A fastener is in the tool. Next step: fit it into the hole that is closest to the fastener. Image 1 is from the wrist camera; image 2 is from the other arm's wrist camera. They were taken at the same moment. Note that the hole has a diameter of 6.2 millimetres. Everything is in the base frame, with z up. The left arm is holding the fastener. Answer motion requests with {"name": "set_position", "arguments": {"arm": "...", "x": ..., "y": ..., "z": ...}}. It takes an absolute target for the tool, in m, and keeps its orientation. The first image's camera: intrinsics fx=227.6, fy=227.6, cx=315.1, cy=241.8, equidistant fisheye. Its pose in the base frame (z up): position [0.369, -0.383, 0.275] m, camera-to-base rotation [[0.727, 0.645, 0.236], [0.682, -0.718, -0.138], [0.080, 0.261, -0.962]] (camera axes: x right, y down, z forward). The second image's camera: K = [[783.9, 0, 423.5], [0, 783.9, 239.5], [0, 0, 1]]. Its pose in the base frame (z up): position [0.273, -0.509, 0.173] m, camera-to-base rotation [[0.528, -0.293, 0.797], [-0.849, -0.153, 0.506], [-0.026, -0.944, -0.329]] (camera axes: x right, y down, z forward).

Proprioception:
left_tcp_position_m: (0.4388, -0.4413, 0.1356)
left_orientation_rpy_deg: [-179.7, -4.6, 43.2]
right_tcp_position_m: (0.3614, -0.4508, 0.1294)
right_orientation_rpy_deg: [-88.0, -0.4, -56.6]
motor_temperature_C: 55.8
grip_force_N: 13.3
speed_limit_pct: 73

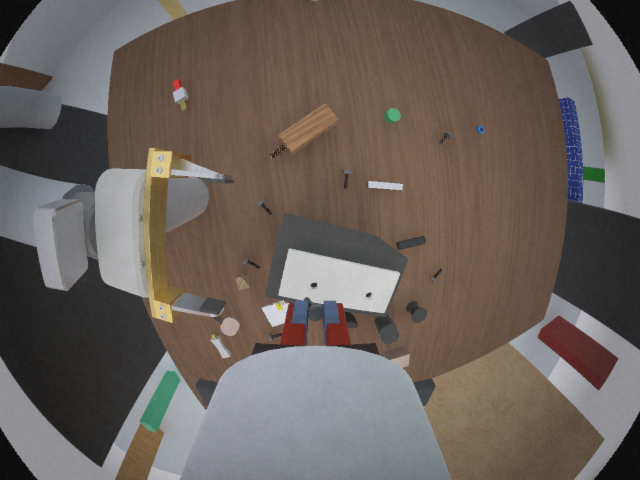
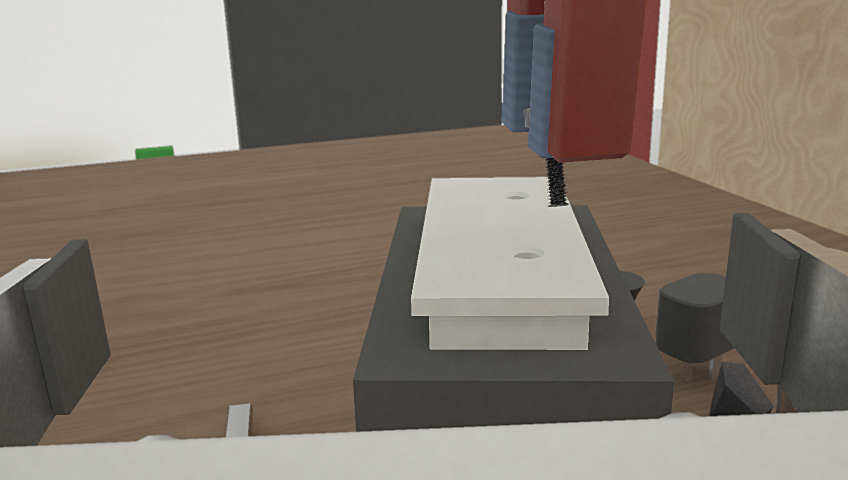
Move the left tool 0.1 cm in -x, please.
{"name": "set_position", "arguments": {"arm": "left", "x": 0.4378, "y": -0.4413, "z": 0.1356}}

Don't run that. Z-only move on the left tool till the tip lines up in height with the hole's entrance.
{"name": "set_position", "arguments": {"arm": "left", "x": 0.4388, "y": -0.4413, "z": 0.1223}}
